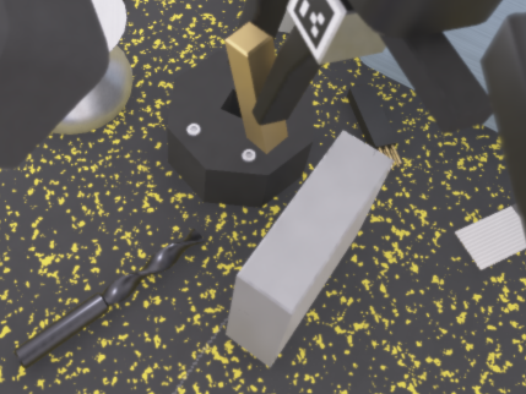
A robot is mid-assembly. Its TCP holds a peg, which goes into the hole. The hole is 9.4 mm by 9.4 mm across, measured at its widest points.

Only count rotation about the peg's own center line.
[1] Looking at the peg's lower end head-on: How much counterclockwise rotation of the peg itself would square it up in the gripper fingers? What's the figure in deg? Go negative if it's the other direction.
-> 20

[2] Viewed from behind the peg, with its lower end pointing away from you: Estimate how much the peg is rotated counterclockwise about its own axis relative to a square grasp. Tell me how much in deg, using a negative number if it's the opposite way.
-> 20

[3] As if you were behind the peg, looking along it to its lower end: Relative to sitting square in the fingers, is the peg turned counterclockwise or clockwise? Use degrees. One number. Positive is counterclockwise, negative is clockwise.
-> 20

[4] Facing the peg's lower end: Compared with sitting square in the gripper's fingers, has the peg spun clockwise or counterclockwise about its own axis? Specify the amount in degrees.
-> Clockwise, 20°
